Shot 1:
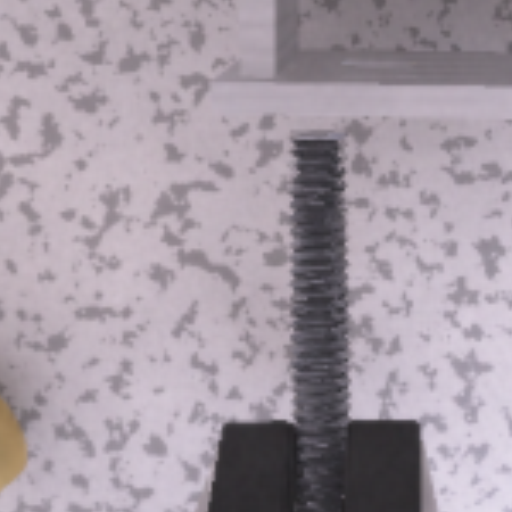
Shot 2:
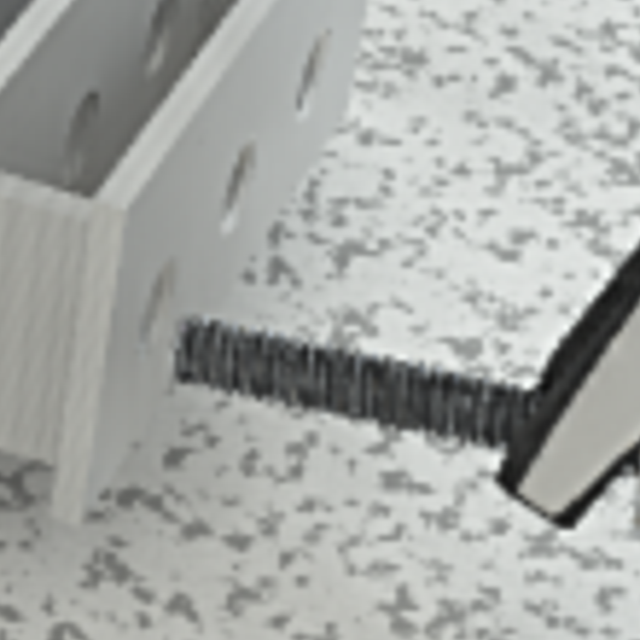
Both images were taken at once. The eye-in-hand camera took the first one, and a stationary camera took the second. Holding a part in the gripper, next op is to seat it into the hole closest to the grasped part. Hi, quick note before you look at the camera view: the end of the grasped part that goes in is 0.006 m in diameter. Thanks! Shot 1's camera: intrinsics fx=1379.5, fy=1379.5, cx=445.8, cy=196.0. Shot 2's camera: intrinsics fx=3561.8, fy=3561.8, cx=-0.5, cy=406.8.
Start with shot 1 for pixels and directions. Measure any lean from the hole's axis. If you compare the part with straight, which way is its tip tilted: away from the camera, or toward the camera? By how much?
Away from the camera, 5 degrees
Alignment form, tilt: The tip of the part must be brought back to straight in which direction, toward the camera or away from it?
The tip must be brought back 5° toward the camera.
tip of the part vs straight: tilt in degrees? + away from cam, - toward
+5°
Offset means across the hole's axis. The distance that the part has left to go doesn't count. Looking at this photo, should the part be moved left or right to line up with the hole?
It should be moved right.
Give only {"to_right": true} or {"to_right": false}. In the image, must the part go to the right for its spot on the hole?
{"to_right": true}
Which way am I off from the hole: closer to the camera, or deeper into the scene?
Closer to the camera.
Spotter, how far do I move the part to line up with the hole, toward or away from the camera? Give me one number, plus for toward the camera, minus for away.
-1 mm
